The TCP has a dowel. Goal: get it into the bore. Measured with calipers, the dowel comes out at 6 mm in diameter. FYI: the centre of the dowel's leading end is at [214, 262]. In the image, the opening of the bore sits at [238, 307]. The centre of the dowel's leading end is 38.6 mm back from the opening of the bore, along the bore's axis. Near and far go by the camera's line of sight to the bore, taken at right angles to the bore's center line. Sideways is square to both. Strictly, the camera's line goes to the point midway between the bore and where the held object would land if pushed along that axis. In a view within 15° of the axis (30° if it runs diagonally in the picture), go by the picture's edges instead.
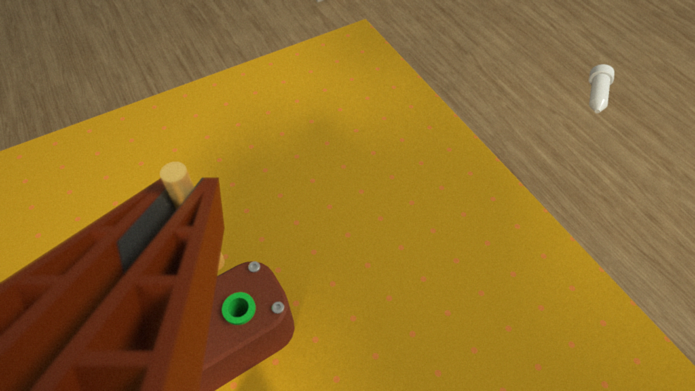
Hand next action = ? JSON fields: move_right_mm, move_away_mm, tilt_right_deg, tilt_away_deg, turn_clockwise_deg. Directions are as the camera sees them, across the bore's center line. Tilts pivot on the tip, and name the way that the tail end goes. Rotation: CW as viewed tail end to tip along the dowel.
{"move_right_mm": 0.0, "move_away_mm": 0.0, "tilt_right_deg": -2, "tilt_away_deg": 0, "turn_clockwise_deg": 0}

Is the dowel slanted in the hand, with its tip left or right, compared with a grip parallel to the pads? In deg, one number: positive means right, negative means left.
-1
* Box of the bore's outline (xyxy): [228, 297, 248, 317]
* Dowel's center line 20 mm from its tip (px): [199, 230]
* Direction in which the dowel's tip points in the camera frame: [-0.02, 0.57, 0.82]
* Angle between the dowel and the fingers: 58°
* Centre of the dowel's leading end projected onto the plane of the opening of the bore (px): [238, 307]
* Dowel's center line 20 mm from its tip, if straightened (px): [198, 231]
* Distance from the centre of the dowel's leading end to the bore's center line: 0.0001 m
